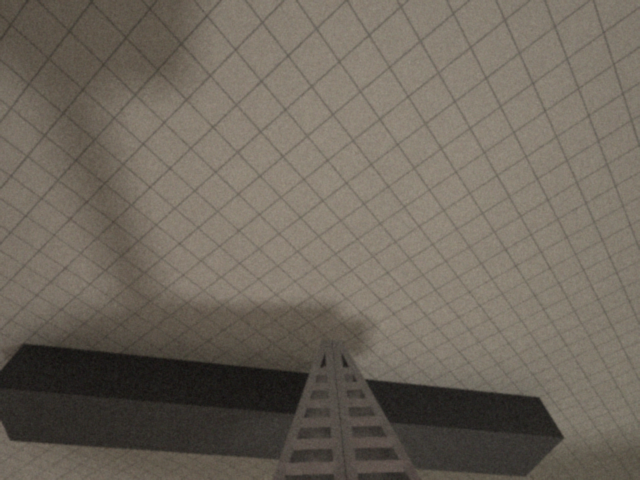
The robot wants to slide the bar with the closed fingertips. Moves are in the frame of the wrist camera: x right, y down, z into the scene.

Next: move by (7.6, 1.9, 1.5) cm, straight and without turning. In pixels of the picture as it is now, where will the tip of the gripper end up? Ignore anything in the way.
(502, 377)

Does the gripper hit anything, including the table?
No

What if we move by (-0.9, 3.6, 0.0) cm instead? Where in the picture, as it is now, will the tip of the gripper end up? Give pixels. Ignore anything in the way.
(309, 433)
